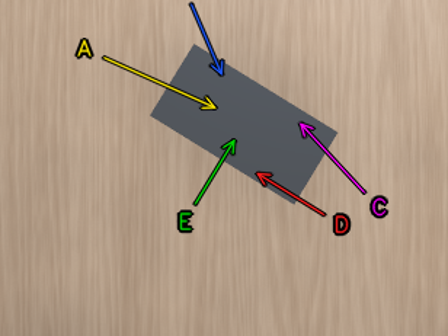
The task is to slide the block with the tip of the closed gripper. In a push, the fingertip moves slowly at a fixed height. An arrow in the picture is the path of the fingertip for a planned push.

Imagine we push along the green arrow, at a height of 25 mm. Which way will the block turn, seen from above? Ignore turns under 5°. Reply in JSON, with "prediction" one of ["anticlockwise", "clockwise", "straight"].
{"prediction": "straight"}
